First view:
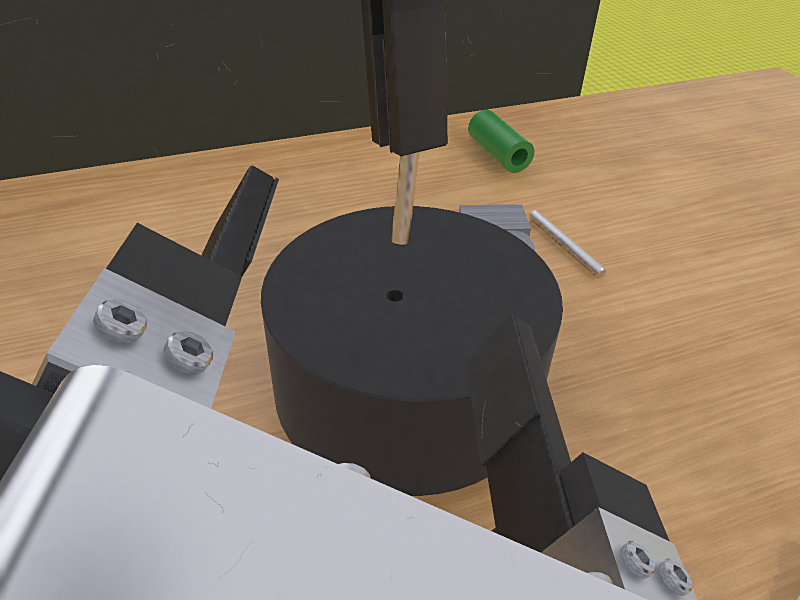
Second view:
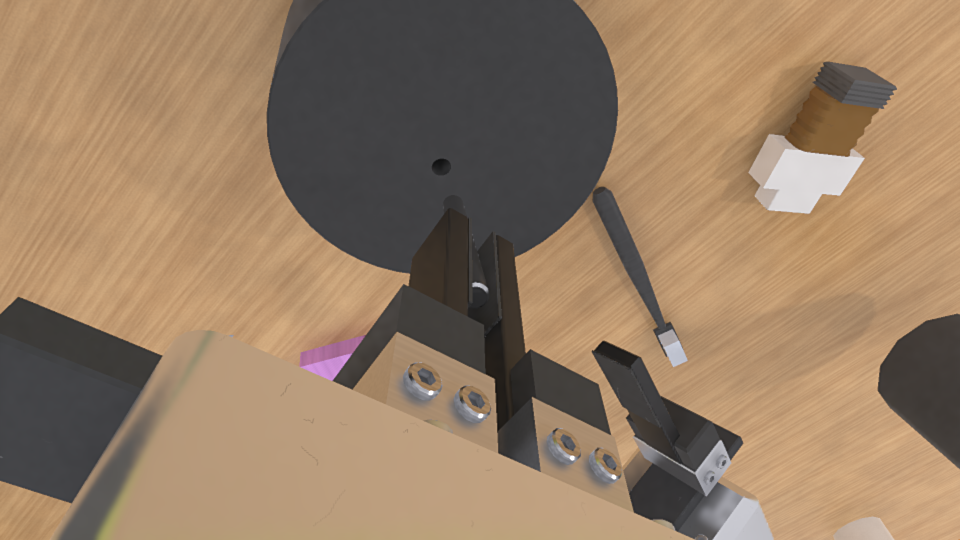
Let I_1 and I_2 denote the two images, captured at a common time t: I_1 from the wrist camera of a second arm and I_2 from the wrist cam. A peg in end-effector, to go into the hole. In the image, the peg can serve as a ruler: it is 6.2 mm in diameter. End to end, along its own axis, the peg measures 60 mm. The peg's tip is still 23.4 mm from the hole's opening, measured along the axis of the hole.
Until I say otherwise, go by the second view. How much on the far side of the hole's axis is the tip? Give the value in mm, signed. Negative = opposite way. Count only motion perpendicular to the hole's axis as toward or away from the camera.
-0.9
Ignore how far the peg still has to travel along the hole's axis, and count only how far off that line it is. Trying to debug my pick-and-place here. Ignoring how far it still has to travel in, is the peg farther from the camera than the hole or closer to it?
Closer
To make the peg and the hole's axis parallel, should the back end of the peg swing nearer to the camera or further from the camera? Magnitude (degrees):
further, 15 degrees
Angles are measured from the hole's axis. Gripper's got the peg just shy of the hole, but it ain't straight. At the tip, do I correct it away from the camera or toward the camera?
Toward
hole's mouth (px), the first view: (395, 295)
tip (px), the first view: (399, 242)
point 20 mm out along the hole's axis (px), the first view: (396, 251)
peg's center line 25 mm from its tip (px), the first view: (407, 171)
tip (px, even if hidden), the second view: (452, 204)
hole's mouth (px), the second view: (441, 167)
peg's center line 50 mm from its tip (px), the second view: (470, 276)
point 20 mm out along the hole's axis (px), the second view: (449, 201)
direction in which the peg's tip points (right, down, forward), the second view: [-0.12, -0.42, 0.90]
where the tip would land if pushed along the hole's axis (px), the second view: (443, 164)
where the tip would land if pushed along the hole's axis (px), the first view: (398, 294)
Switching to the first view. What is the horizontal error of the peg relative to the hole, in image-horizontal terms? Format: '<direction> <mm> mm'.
right 1.1 mm
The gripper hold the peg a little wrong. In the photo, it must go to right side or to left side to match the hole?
Left side
